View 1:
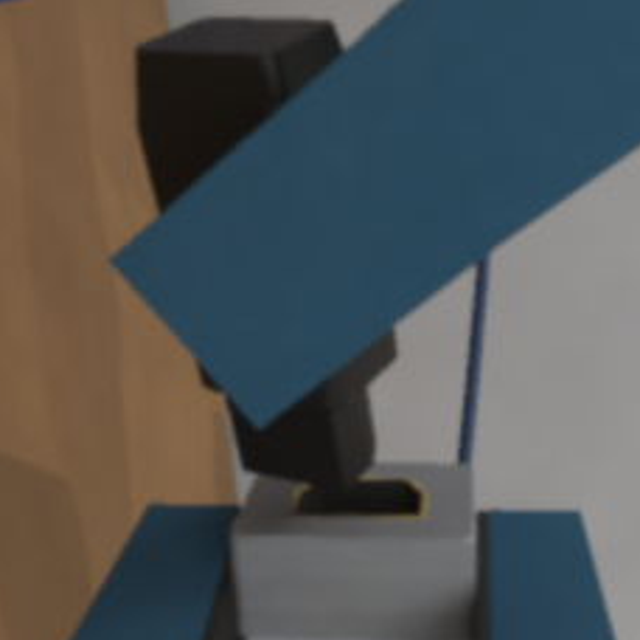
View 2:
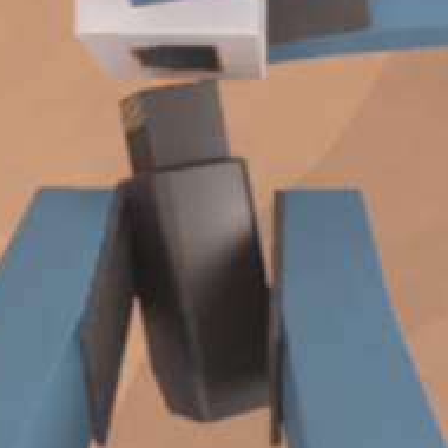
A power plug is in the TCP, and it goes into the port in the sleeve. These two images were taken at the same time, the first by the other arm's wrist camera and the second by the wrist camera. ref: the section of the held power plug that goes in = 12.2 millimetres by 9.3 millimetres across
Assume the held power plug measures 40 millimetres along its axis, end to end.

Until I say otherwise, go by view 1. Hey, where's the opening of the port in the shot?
(361, 496)
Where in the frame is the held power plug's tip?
(318, 459)
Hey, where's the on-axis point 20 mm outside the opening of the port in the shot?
(355, 298)
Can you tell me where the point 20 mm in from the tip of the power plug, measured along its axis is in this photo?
(281, 272)
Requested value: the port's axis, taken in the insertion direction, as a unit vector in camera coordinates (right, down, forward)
[-0.02, 0.89, 0.45]
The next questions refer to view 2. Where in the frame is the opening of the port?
(178, 58)
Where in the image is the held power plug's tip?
(163, 91)
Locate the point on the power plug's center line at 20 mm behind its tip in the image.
(193, 249)
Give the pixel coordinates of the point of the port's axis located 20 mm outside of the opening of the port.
(176, 225)
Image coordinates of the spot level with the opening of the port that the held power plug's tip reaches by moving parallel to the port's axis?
(164, 67)
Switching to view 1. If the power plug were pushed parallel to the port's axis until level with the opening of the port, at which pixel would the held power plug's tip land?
(319, 487)
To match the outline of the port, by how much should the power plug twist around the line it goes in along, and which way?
Anticlockwise, 27°.
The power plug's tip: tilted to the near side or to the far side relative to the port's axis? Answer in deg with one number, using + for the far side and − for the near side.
10
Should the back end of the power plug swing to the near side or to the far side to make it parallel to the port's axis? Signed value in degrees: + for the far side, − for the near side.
10
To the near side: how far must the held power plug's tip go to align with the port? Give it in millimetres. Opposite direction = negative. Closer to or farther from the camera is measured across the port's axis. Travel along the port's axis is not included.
2.7
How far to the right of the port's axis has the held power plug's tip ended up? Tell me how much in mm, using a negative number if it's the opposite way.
-4.2
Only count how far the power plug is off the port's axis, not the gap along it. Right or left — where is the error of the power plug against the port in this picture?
Left
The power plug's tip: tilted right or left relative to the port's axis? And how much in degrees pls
7° right
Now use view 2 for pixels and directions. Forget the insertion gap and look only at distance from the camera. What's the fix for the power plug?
Move it toward the camera.
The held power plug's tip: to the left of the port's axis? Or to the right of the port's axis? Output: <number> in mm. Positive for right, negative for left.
-1.7
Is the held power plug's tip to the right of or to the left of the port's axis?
Left
